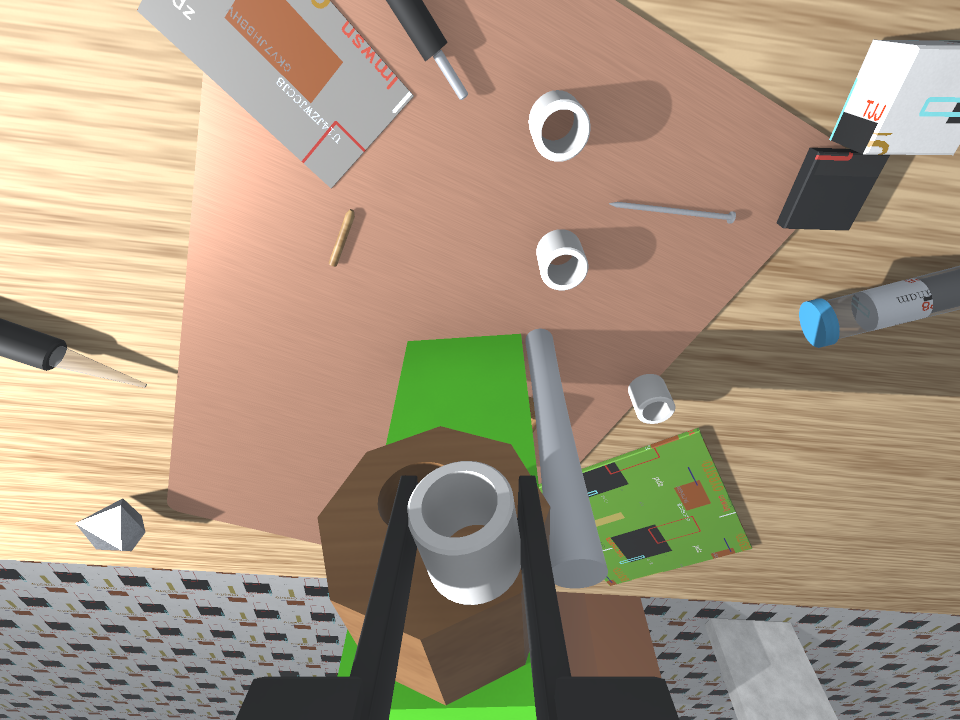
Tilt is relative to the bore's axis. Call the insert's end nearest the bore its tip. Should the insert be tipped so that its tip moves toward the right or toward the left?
Its tip should move toward the left.

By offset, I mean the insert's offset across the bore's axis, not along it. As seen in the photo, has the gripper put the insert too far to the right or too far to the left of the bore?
It has put it too far to the right.

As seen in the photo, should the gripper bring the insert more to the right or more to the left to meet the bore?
It should bring it more to the left.

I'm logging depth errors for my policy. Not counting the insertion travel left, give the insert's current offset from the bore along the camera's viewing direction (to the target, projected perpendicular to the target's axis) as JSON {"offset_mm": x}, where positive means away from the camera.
{"offset_mm": -25.4}

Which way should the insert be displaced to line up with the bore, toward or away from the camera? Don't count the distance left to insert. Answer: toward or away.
away

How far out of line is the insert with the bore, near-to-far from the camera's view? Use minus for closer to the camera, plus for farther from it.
-25.4 mm
